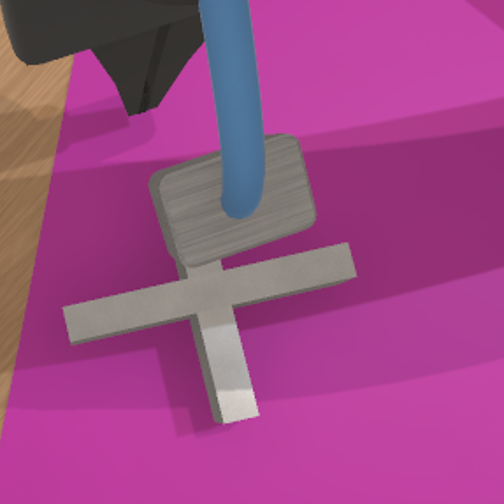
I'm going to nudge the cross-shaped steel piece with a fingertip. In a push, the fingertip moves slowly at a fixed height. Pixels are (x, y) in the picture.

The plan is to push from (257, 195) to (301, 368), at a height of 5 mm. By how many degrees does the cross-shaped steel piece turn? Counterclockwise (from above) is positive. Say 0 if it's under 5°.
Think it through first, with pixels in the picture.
In the picture, it goes mostly down.
The center of mass is at (205, 295).
The push's line passes right of the center of mass.
Pushing down, right of the center of mass, turns it clockwise.
Answer: -43
